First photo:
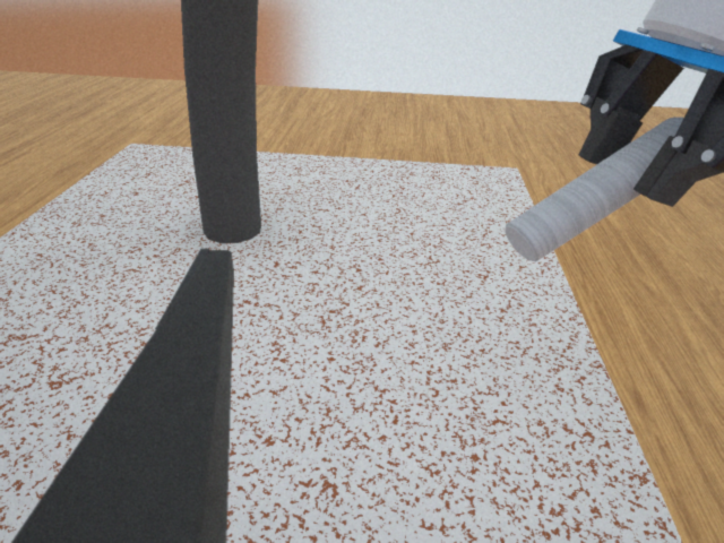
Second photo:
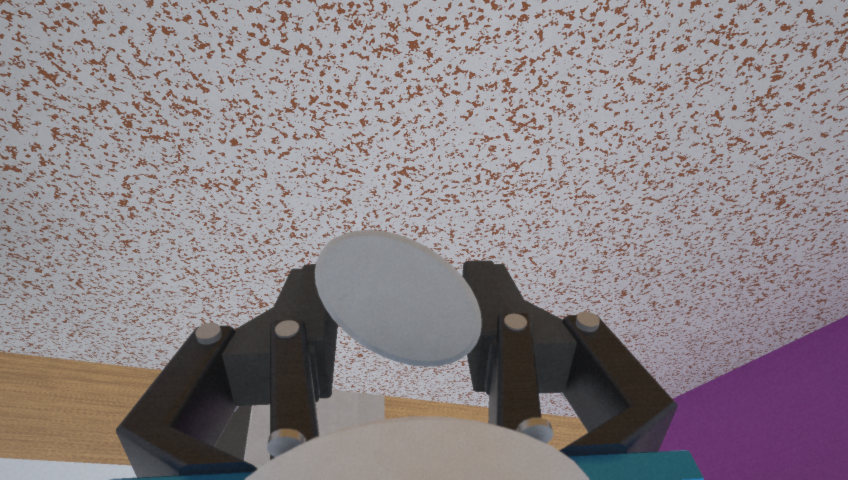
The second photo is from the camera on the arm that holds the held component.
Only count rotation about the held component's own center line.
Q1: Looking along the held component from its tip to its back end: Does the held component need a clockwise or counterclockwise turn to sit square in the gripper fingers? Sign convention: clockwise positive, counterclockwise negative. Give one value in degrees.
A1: +32
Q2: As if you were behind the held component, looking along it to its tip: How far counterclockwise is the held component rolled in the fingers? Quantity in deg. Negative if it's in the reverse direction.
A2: -32
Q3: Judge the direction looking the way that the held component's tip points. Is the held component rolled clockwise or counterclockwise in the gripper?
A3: clockwise
